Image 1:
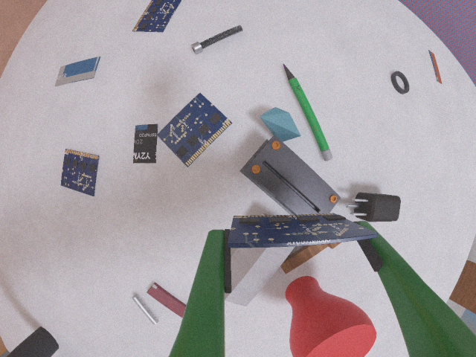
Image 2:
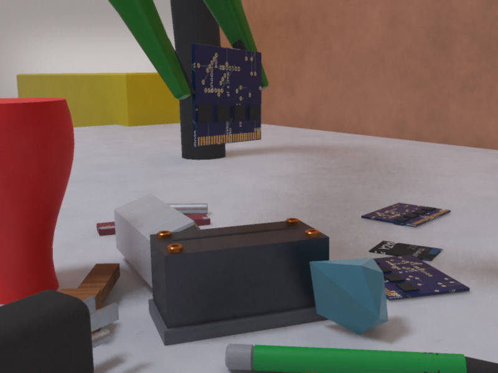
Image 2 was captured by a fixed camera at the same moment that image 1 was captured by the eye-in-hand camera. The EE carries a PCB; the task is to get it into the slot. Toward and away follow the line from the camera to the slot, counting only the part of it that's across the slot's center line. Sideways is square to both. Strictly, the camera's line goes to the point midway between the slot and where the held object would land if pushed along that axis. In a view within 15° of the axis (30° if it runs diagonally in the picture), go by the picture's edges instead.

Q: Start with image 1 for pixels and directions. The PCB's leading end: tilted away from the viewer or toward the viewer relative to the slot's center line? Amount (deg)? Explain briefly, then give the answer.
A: Leading end at [285, 216]
30 mm back along its center line: [301, 232]
If it were straight, that would be at [305, 231]
The difference has a component of 2.8 px toward the viewer
At about 2.25 px/mm, that's 2.8 / 2.25 = 1.2 mm
Its rear end leans asin(1.2 / 30) = 2° that way, so its leading end points away from the viewer
Answer: 2° away

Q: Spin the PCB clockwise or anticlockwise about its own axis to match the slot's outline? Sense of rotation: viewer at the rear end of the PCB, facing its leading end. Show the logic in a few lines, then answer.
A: Across its leading end, its midline runs from [235, 216] to [331, 214]
Matched to the slot, that would run from [247, 183] to [319, 244]
So it's rolled about 41° anticlockwise
Answer: Clockwise

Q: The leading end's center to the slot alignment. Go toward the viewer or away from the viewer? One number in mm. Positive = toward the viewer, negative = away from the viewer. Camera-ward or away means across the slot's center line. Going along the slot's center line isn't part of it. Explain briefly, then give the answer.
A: Image 1: leading end at [285, 216], slot at [293, 187]
Image 2: leading end at [229, 142], slot at [237, 233]
Let g be the gap along the axis, d the offset away from image 1's camera, and s the offset downward in image 1
s ≈ 17.9 mm
In image 1 it looks -0.4 mm out along the axis: 0.3 g + 0.93 d - 0.19 s = -0.4
In image 2 it looks 42.0 mm out along the axis: 0.96 g - 0.15 d + 0.22 s = 42.0
Solving: g = 38.2 mm, d = -9.1 mm
Answer: -9.1

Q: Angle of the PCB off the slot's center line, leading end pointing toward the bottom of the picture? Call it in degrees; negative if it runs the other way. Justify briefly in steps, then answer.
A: Leading end at [285, 216]
30 mm back along its center line: [301, 232]
If it were straight, that would be at [305, 231]
The difference has a component of 2.5 px toward the bottom of the picture
At about 2.52 px/mm, that's 2.5 / 2.52 = 1.0 mm
Its rear end leans asin(1.0 / 30) = 2° that way, so its leading end points toward the top of the picture
Answer: -2

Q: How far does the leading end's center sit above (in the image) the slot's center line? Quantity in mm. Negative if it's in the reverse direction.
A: -17.9

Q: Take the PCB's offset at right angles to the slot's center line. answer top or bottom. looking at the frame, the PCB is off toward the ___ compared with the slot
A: bottom
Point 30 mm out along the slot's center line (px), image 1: [308, 190]
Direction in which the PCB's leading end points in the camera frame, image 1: [0.02, -0.03, 1.00]
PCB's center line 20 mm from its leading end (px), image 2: [229, 99]
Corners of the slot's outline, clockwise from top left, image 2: [174, 239], [294, 227], [296, 228], [175, 240]
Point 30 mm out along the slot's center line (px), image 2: [236, 166]
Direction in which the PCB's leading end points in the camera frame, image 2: [0.00, 0.99, 0.14]
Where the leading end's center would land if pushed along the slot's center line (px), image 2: [231, 222]
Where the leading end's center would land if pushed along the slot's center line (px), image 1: [272, 205]
